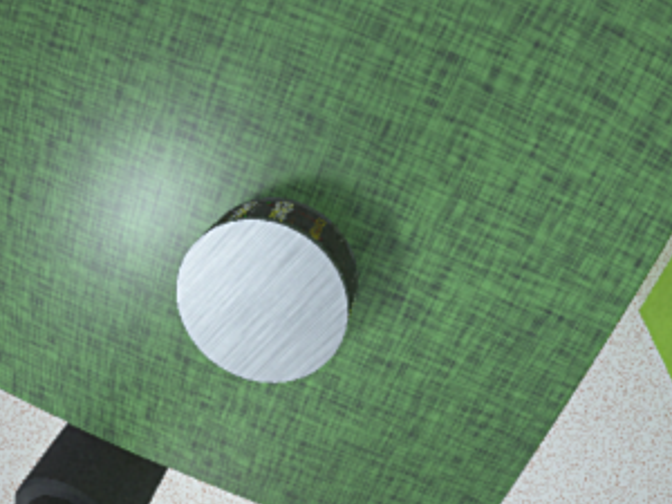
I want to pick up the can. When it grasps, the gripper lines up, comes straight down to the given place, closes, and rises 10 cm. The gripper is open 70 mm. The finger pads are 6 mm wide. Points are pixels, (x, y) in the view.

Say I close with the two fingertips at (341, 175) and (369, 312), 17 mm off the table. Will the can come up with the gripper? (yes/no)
no
